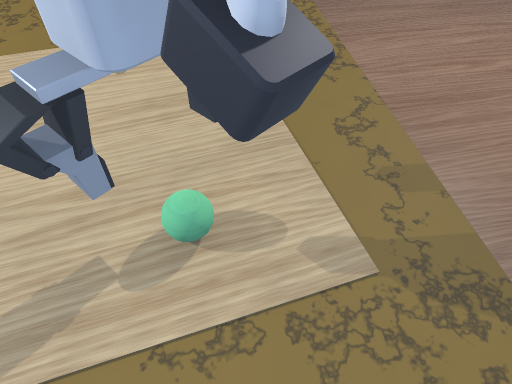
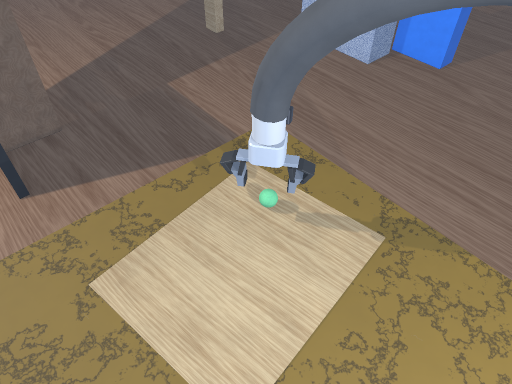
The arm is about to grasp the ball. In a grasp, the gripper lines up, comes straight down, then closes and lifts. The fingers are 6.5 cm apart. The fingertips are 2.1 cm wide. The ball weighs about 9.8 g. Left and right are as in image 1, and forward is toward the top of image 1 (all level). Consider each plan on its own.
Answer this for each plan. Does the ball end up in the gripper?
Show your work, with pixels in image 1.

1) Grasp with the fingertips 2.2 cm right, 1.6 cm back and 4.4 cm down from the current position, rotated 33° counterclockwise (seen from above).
Open fingertips: (189, 266) and (216, 179)
Their height above the table: 1.8 cm
Way in: clear.
The fingers overlap it by 1.3 cm from their tips.
Width at the pads: 3.0 cm
Once gripped, the pads press on it about 15° from head-on.
Weight: about 9.8 g
Center of mass: (187, 215), 0.8 cm horizontally from the middle of where it's gripped
The pads can hold that.
Answer: Yes.

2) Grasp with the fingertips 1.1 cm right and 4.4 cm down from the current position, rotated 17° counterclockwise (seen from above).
Open fingertips: (157, 237) and (214, 165)
Their height above the table: 1.8 cm
Way in: clear.
The fingers overlap it by 1.3 cm from their tips.
Width at the pads: 3.0 cm
Once gripped, the pads press on it about 10° from head-on.
Weight: about 9.8 g
Center of mass: (187, 215), 0.5 cm horizontally from the middle of where it's gripped
The pads can hold that.
Answer: Yes.

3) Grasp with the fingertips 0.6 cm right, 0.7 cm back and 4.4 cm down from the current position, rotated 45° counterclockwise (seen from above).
Open fingertips: (183, 169) and (173, 252)
Their height above the table: 1.8 cm
Way in: clear.
The fingers overlap it by 1.3 cm from their tips.
Width at the pads: 3.0 cm
Once gripped, the pads press on it about 10° from head-on.
Weight: about 9.8 g
Center of mass: (187, 215), 0.5 cm horizontally from the middle of where it's gripped
The pads can hold that.
Answer: Yes.
